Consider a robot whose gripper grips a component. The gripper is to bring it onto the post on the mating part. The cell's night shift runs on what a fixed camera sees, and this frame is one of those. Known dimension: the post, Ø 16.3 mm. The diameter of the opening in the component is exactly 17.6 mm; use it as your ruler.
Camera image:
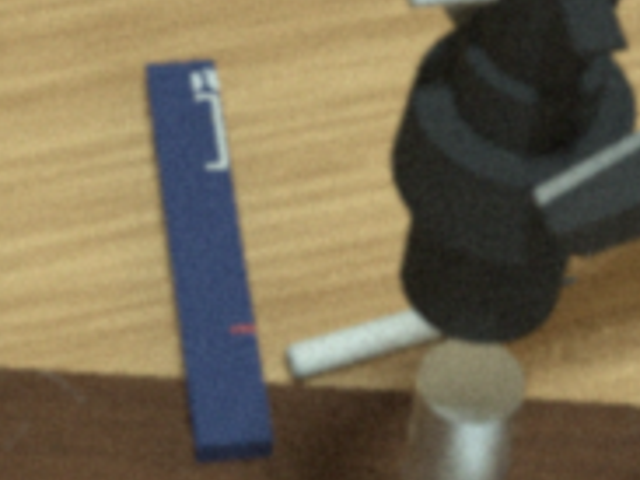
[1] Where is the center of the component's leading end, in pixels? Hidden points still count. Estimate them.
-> (479, 281)

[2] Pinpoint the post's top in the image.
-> (471, 380)

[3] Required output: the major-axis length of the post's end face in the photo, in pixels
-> 107 px

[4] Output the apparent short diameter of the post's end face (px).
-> 86 px

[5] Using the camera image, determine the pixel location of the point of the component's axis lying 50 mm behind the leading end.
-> (540, 38)

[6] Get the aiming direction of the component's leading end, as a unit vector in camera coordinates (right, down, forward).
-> [-0.07, 0.55, 0.83]

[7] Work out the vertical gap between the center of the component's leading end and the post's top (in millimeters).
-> 25.2 mm

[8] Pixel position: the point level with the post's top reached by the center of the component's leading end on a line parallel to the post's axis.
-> (460, 383)

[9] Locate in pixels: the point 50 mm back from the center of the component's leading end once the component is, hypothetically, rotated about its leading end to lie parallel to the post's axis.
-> (524, 37)

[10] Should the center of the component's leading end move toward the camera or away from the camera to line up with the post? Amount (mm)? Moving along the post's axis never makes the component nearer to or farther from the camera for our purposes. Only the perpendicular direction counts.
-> Away, 0.8 mm

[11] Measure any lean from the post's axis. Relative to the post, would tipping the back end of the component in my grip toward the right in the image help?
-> No

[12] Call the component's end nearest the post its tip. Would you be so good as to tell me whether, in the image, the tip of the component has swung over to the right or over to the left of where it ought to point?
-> It has swung 2° over to the left.
